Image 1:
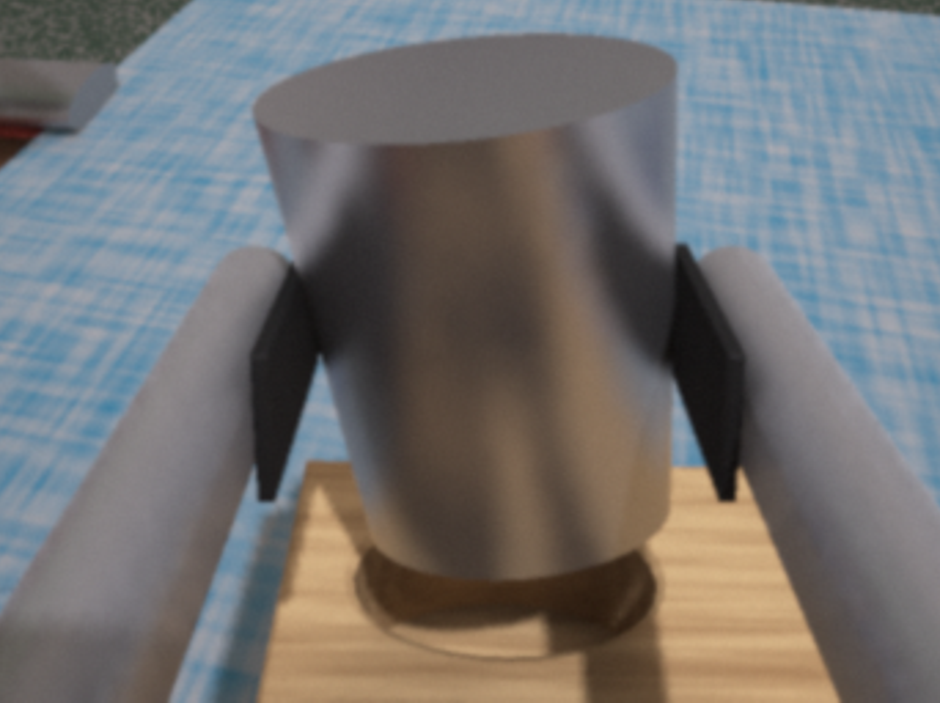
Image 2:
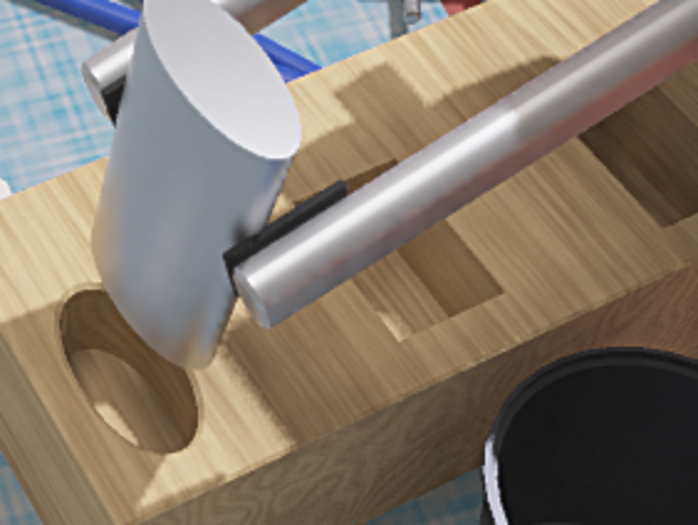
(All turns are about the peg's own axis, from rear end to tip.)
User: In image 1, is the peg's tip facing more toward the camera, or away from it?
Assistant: away
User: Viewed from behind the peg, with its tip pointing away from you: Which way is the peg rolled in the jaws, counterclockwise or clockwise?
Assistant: counterclockwise
